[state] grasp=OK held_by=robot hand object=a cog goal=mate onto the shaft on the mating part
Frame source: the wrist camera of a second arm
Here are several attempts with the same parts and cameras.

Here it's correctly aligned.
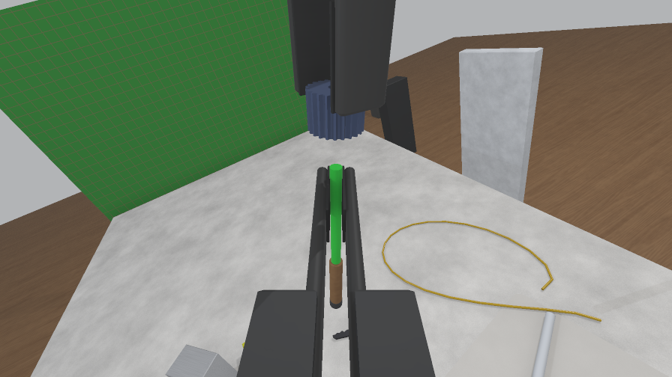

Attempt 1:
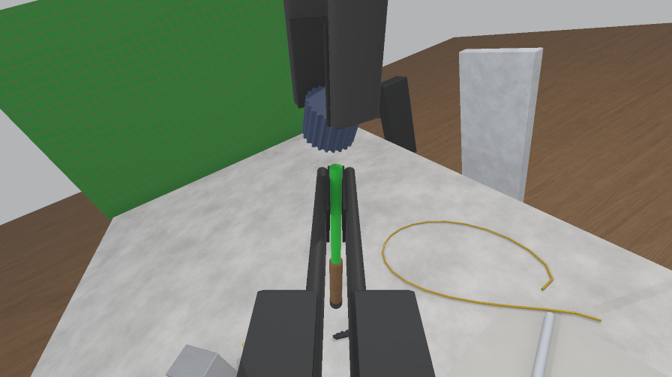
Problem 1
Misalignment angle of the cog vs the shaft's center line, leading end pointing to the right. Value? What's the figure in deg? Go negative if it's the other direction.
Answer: -10.0

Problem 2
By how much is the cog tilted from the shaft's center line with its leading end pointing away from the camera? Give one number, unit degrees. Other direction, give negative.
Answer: 17.1

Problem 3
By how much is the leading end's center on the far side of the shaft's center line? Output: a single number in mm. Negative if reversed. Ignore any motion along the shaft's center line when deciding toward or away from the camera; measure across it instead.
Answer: 4.7
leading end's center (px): x=328, y=133

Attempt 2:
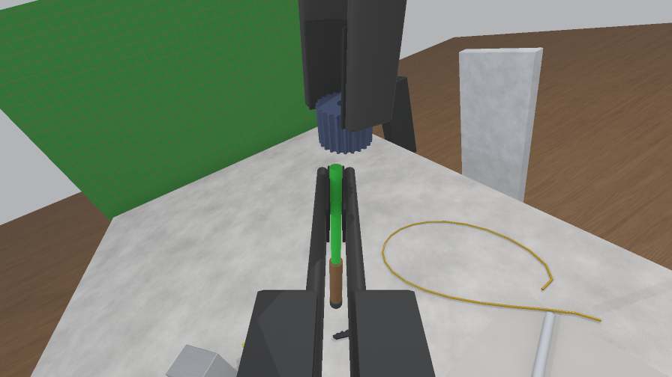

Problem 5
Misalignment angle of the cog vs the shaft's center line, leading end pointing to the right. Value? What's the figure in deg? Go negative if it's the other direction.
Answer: 2.7

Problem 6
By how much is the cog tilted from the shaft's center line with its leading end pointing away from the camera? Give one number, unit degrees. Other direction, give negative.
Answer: 5.9

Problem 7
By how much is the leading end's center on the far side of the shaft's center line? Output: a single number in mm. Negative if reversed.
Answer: 2.6
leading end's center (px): x=345, y=139

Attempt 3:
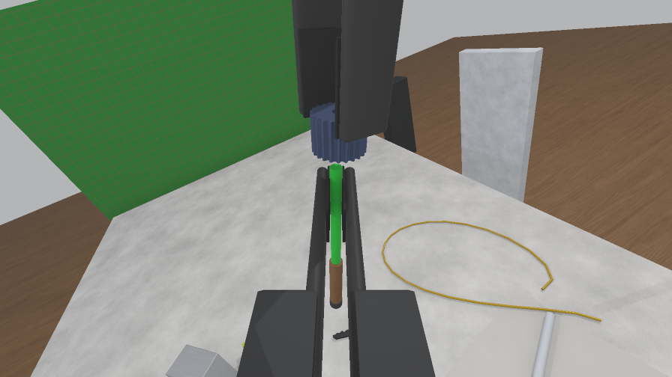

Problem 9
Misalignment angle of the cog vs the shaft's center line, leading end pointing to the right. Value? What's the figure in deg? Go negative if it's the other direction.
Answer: 0.0

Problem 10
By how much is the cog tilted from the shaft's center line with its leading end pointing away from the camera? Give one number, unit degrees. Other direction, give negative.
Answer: 0.0

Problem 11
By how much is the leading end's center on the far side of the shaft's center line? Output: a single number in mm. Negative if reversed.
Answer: -1.9
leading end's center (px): x=339, y=149

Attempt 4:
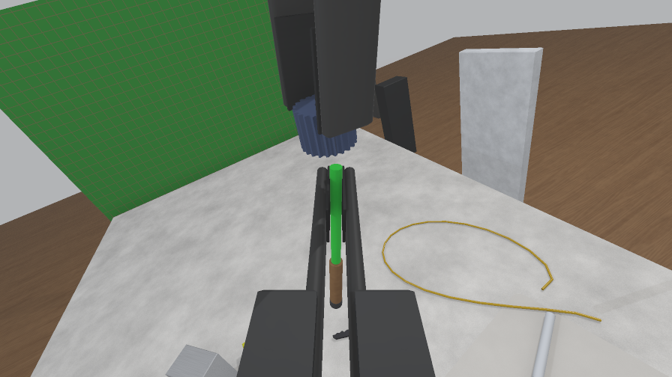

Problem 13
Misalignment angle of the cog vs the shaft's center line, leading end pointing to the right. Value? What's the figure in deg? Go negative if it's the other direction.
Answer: 7.8

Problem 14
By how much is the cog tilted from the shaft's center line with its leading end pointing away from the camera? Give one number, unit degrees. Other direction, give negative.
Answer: 3.4

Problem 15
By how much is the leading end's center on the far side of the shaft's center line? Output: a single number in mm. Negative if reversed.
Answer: -3.1
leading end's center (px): x=329, y=142

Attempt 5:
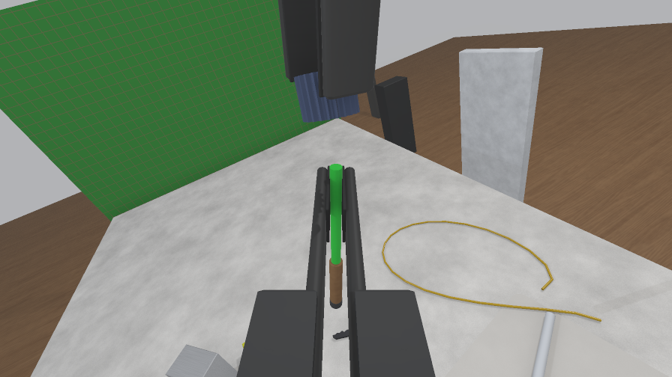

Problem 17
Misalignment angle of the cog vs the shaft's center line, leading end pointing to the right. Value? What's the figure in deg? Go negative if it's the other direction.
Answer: 9.6

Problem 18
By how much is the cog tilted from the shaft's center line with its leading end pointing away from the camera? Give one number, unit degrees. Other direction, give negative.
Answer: -15.5

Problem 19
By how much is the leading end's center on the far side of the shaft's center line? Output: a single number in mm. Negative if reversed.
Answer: -0.1
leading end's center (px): x=331, y=116

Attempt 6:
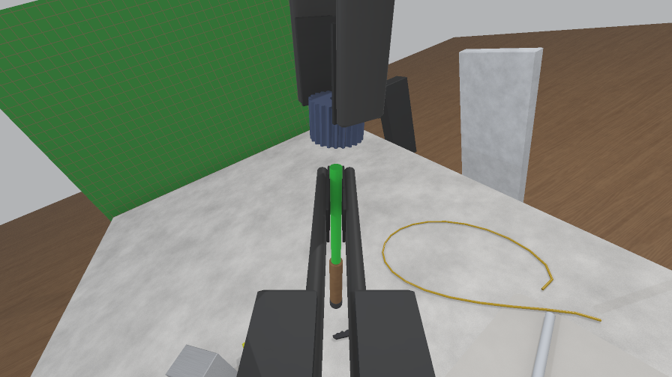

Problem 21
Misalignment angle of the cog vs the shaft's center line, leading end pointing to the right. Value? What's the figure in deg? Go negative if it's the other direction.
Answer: -0.9

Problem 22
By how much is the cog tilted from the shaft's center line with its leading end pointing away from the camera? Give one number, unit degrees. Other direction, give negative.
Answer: -0.9

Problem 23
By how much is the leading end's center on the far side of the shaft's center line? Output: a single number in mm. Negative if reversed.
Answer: 2.8
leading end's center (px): x=336, y=136

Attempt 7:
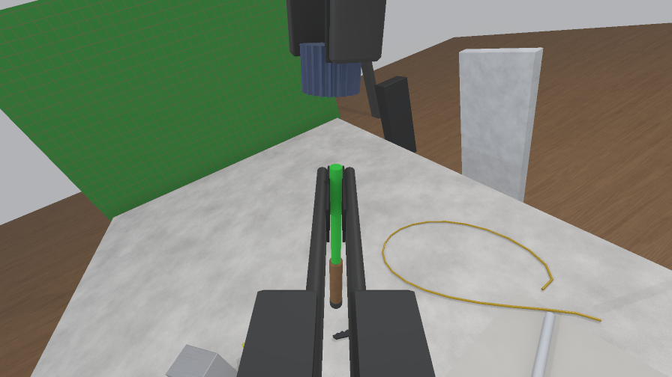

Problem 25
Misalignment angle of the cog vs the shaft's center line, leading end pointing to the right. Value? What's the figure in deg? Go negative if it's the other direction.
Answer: -0.9

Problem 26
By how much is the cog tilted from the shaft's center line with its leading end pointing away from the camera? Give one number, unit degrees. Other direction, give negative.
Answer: -4.9

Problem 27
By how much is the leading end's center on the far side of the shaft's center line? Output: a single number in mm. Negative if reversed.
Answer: 4.9
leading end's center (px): x=331, y=91
